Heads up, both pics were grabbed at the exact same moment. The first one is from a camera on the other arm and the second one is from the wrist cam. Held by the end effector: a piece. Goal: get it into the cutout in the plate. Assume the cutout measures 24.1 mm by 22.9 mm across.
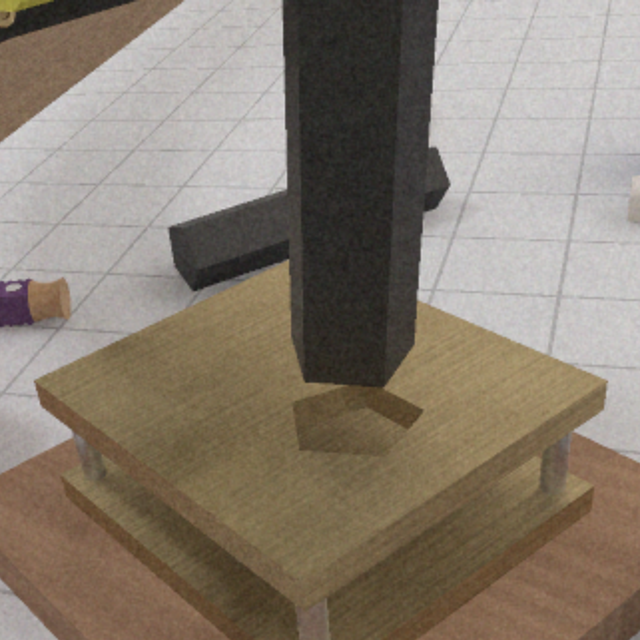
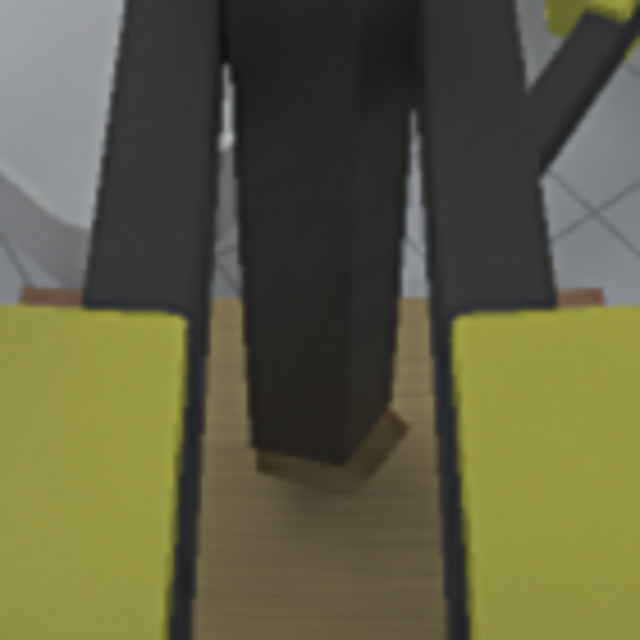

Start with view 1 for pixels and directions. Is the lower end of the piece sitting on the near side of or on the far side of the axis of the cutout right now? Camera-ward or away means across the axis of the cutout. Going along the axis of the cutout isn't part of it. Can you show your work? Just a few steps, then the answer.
View 1: lower end at [349, 352], cutout at [353, 418]
View 2: lower end at [312, 407], cutout at [325, 430]
Let g be the gap along the axis, d the offset away from view 1's camera, and s the offset to the right in view 1
s ≈ 0.1 mm
In view 1 it looks 11.3 mm out along the axis: 0.82 g + 0.57 d = 11.3
In view 2 it looks 3.4 mm out along the axis: 0.44 g - 0.68 d + 0.59 s = 3.4
Solving: g = 11.9 mm, d = 2.8 mm
So: far side
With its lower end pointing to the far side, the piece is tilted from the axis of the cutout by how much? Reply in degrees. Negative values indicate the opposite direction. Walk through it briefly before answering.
If it were straight, the piece would be seen about 59° from end-on
It's seen about 54° from end-on
Its upper end leans 59 - 54 = 5° to the near side, so its lower end points to the far side
So: 5
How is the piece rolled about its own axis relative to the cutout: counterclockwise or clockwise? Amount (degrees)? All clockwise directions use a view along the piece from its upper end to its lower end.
4° counterclockwise
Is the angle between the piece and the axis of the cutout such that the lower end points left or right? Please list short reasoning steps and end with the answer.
Lower end at [349, 352]
50 mm back along its center line: [355, 57]
If it were straight, that would be at [333, 49]
The difference has a component of 21.8 px right
At about 7.19 px/mm, that's 21.8 / 7.19 = 3.0 mm
Its upper end leans asin(3.0 / 50) = 3° that way, so its lower end points left
So: left
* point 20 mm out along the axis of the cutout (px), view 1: [347, 319]
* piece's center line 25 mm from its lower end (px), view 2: [313, 307]
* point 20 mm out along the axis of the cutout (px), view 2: [326, 370]
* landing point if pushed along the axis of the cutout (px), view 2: [313, 441]
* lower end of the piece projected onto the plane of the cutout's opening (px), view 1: [353, 409]
